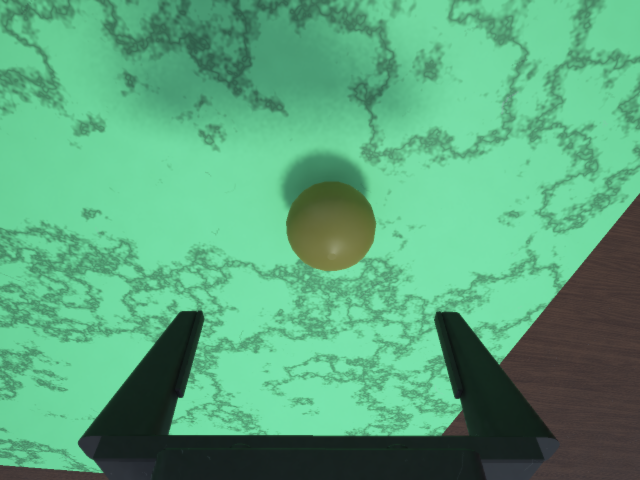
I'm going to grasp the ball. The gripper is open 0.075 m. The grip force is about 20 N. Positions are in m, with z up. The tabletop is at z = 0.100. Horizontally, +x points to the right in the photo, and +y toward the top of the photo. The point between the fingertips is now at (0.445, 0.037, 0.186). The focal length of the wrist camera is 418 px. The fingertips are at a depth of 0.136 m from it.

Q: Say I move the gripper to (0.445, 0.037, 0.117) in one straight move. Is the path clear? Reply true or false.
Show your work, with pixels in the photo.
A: Path of the gripper's tip: (319, 314) to (319, 195)
Height above the table: 0.086 m to 0.017 m
Nothing is in the way.
Answer: true

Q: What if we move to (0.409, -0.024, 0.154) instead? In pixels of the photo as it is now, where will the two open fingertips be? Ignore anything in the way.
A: (164, 344) and (321, 345)

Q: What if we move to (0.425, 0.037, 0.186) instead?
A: (140, 314) and (371, 315)

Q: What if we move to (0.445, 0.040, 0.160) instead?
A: (216, 253) and (419, 254)

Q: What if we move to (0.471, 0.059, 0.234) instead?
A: (259, 425) and (627, 426)
